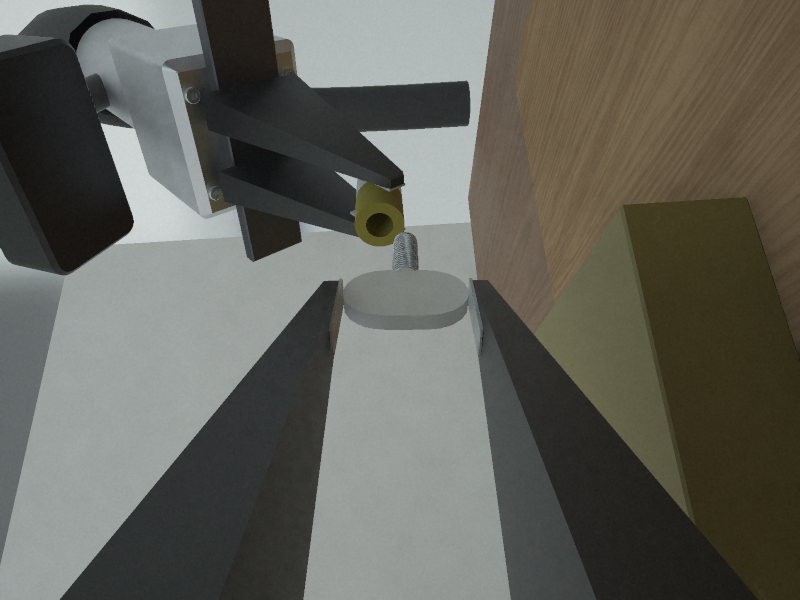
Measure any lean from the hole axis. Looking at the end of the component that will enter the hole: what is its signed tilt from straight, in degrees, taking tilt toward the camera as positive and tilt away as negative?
-6°
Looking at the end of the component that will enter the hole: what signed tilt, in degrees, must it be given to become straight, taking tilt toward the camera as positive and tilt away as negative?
6°
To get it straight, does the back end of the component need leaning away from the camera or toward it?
Away from the camera
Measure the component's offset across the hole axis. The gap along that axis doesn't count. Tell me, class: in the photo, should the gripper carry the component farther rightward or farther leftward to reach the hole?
It should carry it farther leftward.
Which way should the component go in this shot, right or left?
It should go left.
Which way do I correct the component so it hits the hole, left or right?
left
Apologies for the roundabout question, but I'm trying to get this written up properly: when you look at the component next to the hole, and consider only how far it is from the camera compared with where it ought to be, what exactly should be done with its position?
Move it closer to the camera
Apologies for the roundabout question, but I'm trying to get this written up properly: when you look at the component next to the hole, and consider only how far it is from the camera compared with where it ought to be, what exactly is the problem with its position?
It's too far from the camera
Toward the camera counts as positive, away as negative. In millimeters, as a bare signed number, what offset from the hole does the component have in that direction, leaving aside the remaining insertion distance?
-0.9
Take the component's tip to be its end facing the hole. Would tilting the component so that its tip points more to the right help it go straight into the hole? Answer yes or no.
no
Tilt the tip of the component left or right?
Left
